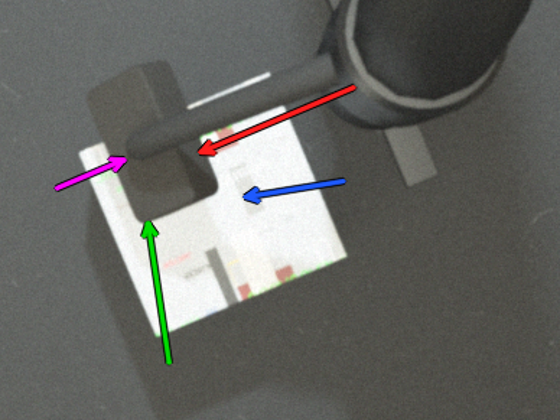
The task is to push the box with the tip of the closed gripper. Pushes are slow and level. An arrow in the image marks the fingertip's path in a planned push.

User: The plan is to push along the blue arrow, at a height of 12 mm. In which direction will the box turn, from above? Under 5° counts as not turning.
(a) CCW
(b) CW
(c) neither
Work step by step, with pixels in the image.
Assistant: The push goes from (343, 181) to (245, 197).
In the image, it goes mostly left.
The center of mass is at (213, 204).
The push's line passes through the center of mass.
Pushing left, through the center of mass, slides it with almost no turn.
Answer: c
